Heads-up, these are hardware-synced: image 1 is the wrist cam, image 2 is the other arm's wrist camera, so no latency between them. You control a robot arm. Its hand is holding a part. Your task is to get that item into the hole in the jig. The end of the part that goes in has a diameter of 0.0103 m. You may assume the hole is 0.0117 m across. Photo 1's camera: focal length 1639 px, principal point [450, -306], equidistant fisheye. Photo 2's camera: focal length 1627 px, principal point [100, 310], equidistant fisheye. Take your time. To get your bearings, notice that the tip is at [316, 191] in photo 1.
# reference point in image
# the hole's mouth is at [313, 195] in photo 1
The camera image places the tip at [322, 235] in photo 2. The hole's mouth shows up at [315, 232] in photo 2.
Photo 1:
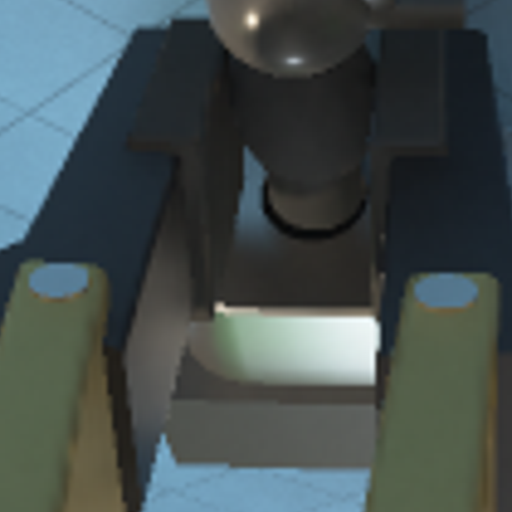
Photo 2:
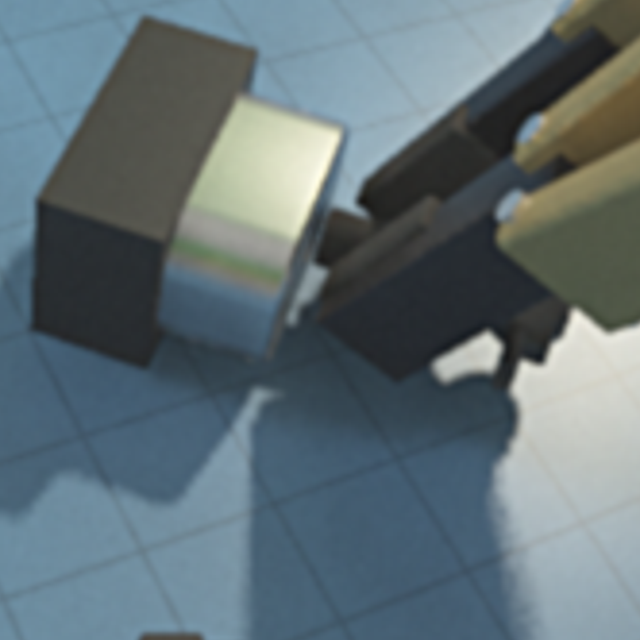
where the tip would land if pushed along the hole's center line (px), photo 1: [317, 197]
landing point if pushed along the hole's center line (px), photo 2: [314, 232]
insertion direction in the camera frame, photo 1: [0.00, 0.75, 0.66]
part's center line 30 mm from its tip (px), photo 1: [296, 23]
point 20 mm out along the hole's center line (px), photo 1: [300, 89]
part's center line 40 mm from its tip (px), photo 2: [558, 314]
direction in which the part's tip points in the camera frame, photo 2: [-0.93, -0.32, 0.18]
